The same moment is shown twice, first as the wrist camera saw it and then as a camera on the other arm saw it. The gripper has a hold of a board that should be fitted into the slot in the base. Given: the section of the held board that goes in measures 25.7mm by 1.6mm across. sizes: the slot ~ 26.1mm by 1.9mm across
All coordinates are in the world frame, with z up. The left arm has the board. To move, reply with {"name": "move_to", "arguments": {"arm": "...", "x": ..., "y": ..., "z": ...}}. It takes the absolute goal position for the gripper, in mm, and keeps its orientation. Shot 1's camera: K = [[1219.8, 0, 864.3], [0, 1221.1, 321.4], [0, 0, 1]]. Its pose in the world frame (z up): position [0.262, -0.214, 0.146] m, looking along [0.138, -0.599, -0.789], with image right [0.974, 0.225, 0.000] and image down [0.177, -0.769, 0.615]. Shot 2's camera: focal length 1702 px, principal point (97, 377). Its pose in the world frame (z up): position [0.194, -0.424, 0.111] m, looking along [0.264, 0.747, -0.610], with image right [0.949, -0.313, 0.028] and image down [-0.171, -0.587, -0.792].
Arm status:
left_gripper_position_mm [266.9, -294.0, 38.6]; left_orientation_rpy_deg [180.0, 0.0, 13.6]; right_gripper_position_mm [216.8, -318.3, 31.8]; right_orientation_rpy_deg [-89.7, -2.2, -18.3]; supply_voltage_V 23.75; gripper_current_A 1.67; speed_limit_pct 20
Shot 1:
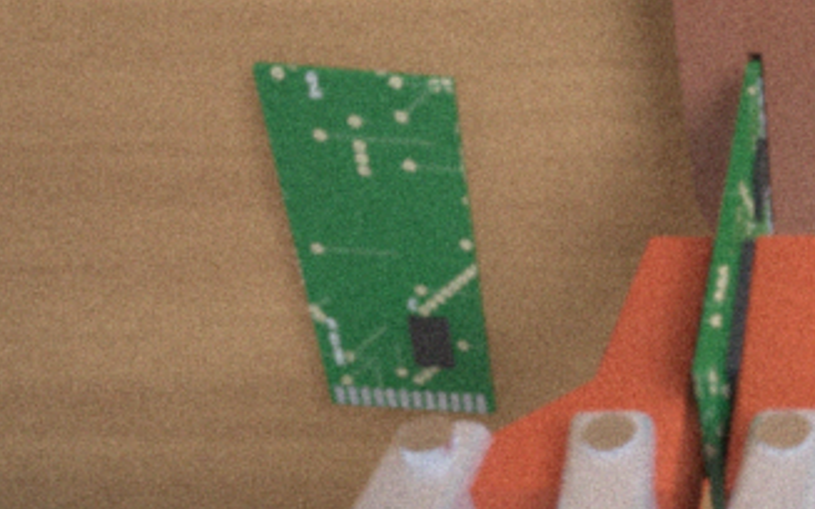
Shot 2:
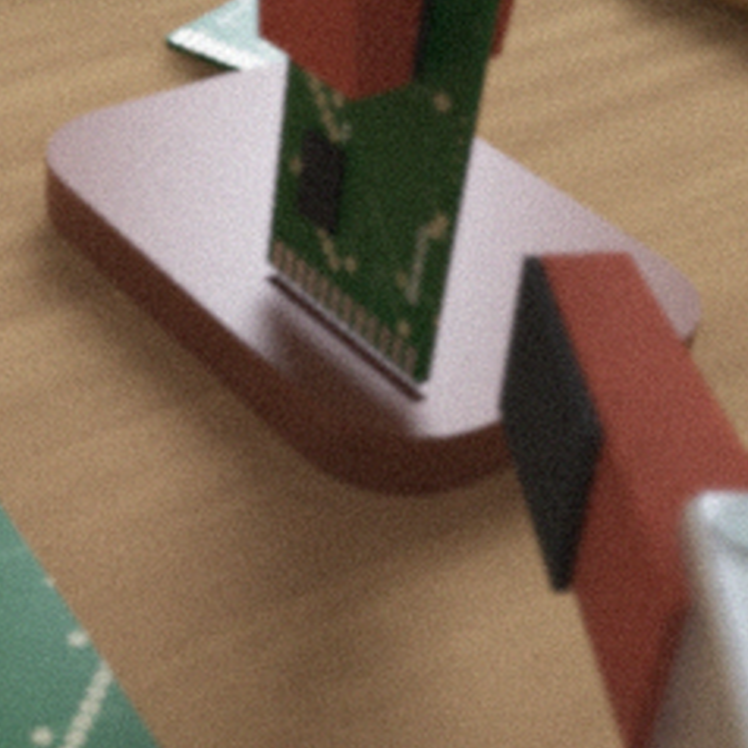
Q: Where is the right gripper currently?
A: [216.8, -318.3, 31.8]
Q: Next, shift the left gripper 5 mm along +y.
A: {"name": "move_to", "arguments": {"arm": "left", "x": 266.9, "y": -289.0, "z": 38.6}}
